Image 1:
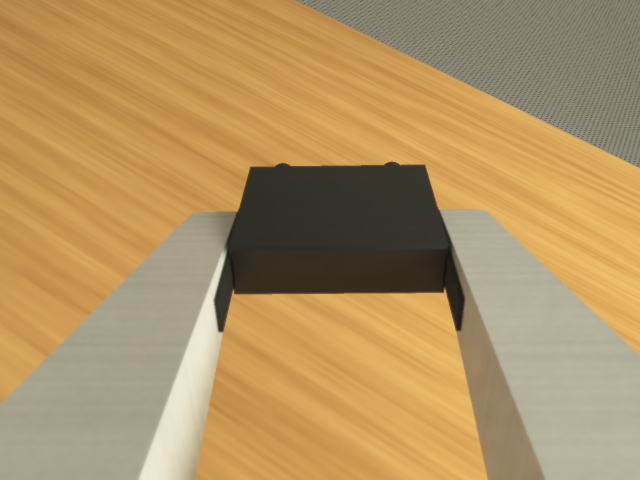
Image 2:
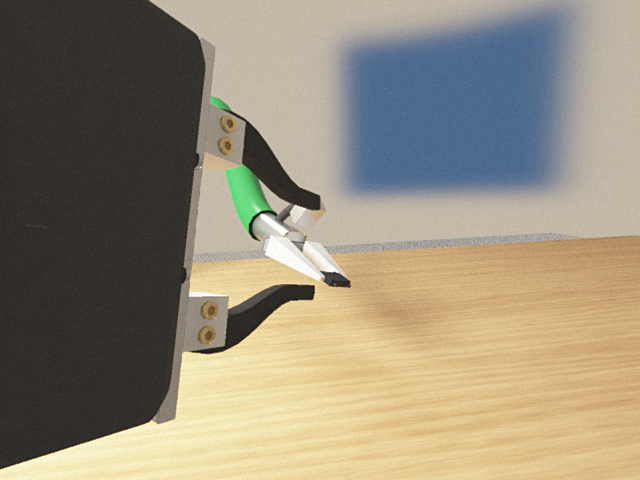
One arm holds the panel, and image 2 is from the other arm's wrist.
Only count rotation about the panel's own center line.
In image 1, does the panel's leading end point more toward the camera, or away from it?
away

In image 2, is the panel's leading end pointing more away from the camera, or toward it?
toward
